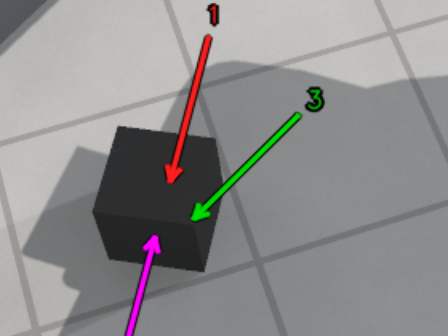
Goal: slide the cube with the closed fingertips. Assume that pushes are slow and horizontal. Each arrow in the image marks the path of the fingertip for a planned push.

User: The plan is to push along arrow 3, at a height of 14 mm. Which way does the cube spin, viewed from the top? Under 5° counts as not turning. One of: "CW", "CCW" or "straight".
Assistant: CW
